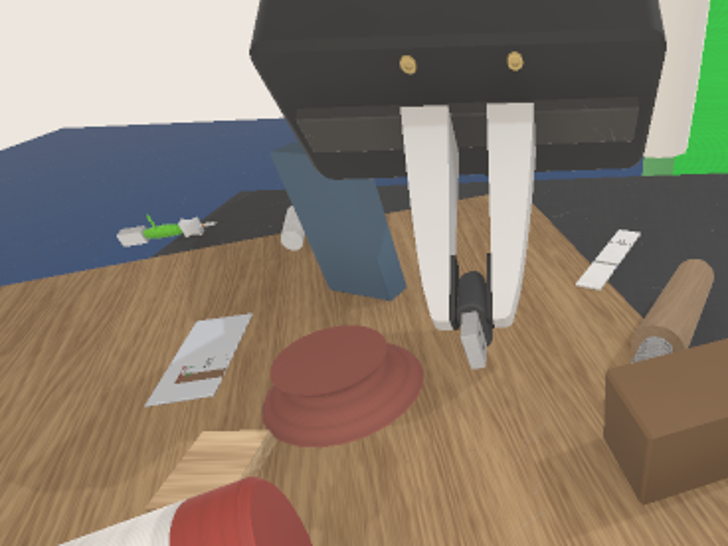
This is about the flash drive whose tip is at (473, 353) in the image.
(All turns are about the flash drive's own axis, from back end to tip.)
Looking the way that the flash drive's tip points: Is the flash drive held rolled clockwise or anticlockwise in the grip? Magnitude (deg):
Clockwise, 6°
